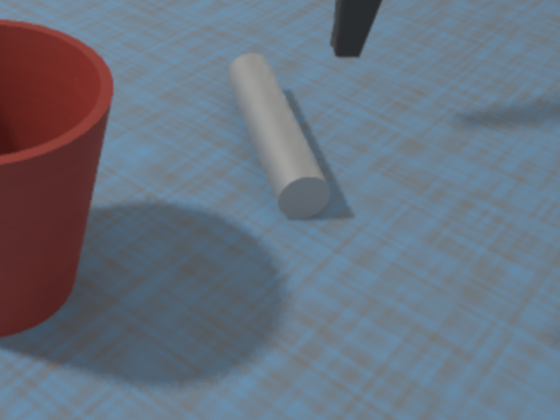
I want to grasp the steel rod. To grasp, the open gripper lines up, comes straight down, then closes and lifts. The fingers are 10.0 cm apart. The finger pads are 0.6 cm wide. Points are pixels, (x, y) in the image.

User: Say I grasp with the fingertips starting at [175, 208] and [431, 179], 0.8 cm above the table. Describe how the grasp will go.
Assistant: It's held firmly, and lifts cleanly.
